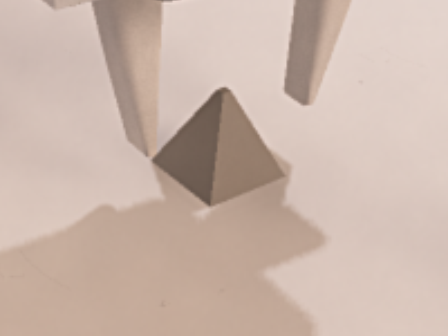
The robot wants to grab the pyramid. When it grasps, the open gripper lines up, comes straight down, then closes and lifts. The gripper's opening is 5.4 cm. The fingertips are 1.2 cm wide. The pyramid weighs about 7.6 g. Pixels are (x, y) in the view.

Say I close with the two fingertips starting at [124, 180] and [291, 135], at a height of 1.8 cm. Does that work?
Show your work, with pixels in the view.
Way in: clear.
Between the pads: nothing. They close 0.4 cm to the side of it.
Answer: No
